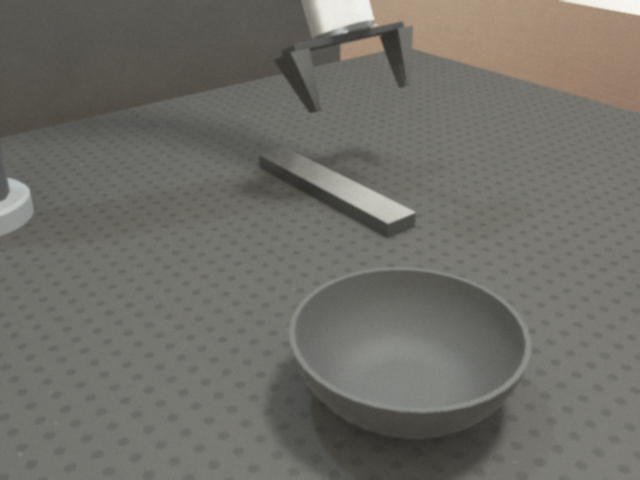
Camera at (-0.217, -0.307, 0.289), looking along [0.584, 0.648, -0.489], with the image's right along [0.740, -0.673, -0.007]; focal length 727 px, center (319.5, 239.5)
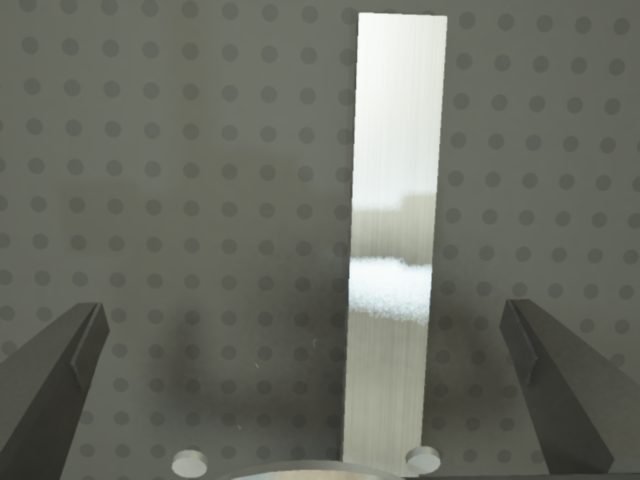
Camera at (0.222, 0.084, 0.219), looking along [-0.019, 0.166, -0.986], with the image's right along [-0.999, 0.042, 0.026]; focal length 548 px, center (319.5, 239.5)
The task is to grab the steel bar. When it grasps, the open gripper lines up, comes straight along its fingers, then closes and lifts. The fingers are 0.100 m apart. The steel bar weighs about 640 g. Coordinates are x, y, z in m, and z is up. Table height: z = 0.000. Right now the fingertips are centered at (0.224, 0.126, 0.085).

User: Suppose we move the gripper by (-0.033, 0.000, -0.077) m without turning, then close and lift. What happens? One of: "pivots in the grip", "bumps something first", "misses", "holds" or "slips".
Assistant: holds

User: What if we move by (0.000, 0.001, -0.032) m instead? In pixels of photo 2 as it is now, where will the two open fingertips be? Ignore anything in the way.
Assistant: (144, 288) and (465, 286)

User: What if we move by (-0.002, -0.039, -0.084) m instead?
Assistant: (178, 155) and (433, 155)
